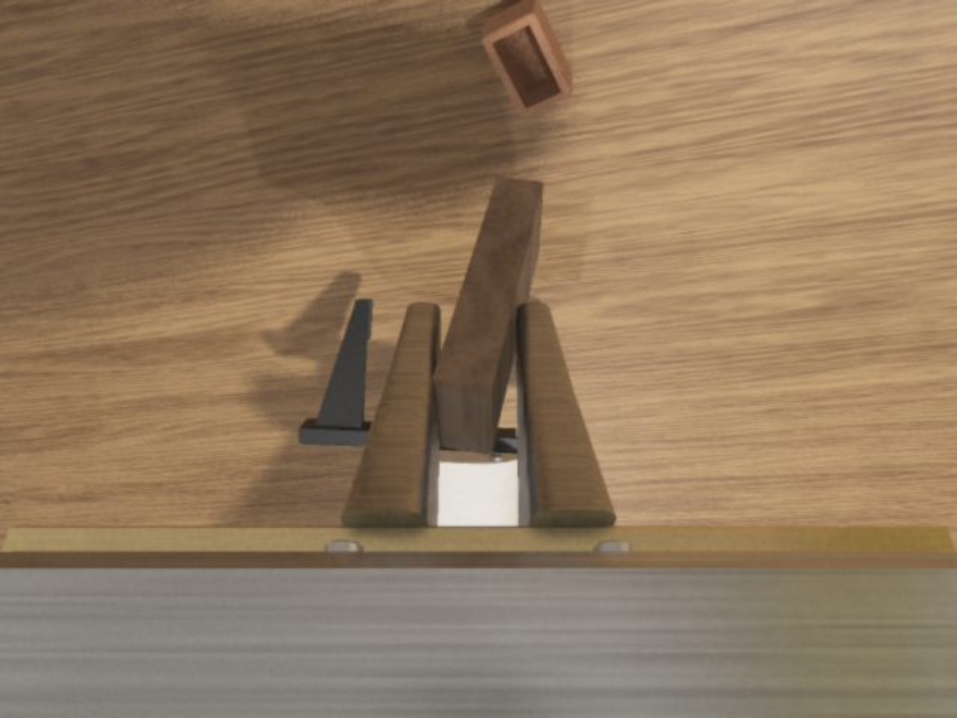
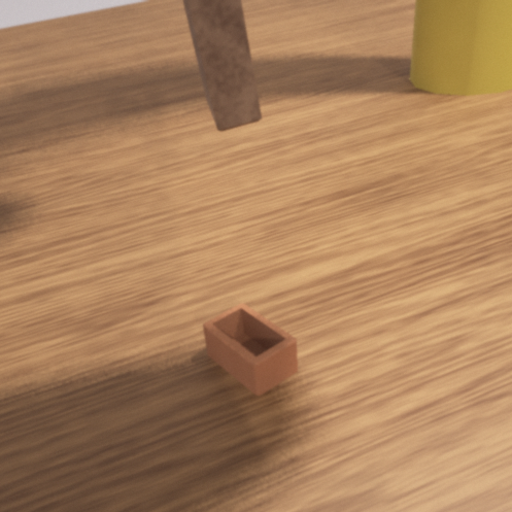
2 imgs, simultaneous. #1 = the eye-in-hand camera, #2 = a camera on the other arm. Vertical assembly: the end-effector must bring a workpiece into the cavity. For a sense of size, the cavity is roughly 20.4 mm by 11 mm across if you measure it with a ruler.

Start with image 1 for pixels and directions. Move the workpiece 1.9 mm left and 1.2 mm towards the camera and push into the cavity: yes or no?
No. Swing the workpiece's tail end 6° right and 4° towards the camera, pivoting on its tip. Turn it 29° counterclockwise, as seen from its tail end. Then make that move, and guide it straight in.
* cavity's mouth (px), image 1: (527, 68)
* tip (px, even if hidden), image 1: (519, 213)
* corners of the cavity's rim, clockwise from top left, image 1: (491, 43), (529, 24), (562, 92), (525, 108)
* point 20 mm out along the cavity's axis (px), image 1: (523, 105)
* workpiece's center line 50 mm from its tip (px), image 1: (467, 405)
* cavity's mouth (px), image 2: (248, 331)
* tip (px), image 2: (233, 111)
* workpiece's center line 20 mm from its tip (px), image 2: (213, 15)
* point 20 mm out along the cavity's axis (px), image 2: (241, 272)
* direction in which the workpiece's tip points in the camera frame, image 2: [0.21, 0.73, 0.64]
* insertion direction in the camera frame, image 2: [0.11, 0.80, 0.59]
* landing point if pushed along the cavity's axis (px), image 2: (255, 332)
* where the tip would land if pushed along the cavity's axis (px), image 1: (534, 73)
